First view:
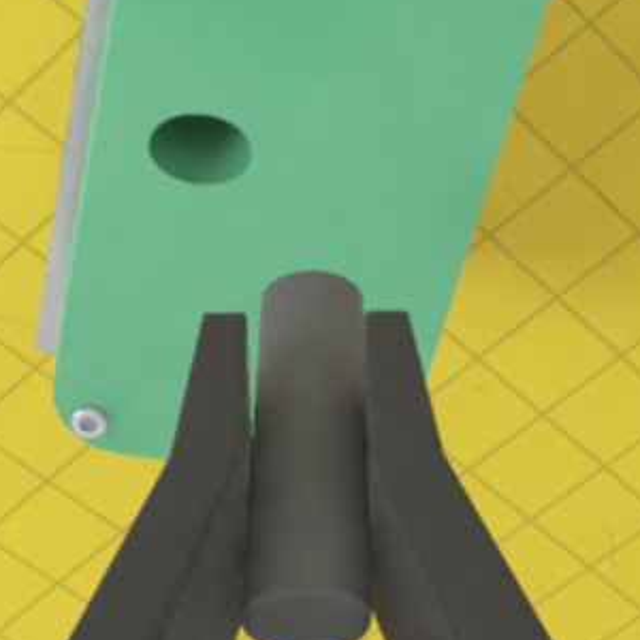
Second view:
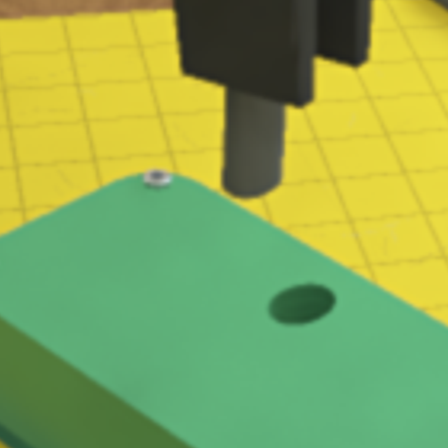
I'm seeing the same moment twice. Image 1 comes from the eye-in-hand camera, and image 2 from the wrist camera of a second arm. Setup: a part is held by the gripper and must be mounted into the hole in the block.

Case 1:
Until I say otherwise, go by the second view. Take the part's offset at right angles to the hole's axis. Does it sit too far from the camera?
No.
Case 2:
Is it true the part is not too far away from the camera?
Yes
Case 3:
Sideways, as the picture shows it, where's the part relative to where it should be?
Too far left
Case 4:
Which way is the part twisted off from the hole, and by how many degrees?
Counterclockwise, 13.0°
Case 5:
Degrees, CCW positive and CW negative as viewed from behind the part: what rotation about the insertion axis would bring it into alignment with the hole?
-13.0°
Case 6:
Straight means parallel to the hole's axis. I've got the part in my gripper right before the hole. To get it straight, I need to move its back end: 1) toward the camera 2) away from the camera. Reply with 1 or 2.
1
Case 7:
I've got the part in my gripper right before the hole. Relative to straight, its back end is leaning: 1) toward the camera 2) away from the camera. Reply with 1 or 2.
2
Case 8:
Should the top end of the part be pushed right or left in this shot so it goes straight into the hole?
Left.
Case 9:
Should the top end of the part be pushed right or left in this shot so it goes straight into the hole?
Left.
